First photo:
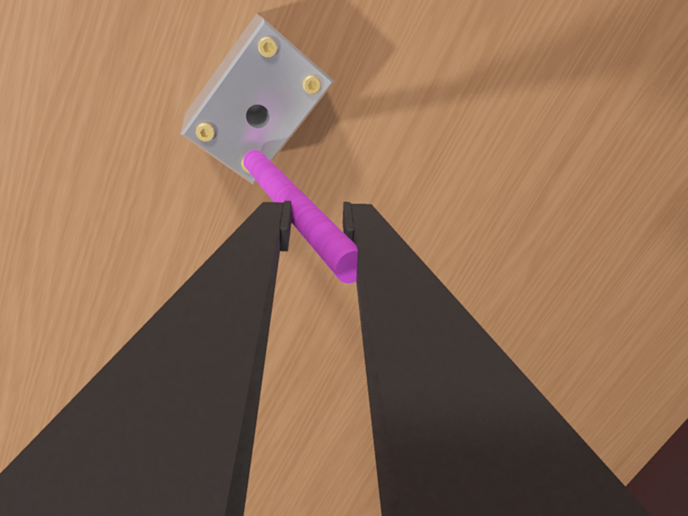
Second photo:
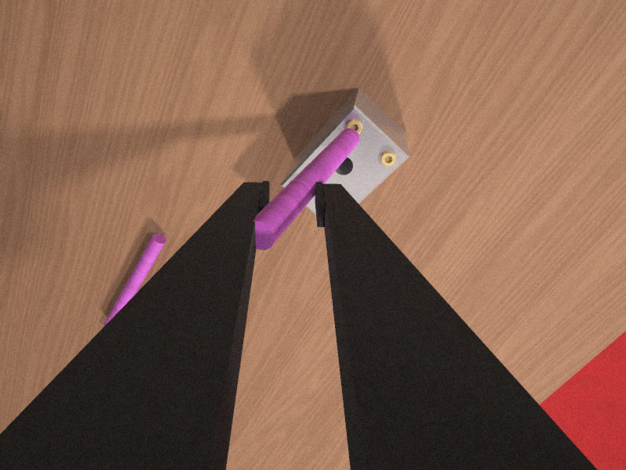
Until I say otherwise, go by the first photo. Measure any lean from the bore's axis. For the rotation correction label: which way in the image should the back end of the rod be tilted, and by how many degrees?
Left, 11°

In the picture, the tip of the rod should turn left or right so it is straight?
right

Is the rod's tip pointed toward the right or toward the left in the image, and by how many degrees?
Toward the left, 11°

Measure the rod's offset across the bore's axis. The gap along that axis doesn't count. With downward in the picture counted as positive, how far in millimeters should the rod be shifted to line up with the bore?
-13 mm

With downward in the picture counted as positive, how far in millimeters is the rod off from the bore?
+13 mm

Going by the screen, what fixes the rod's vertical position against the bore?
Bring it higher

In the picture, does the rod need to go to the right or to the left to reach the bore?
It needs to go to the right.

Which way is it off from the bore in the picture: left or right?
Left
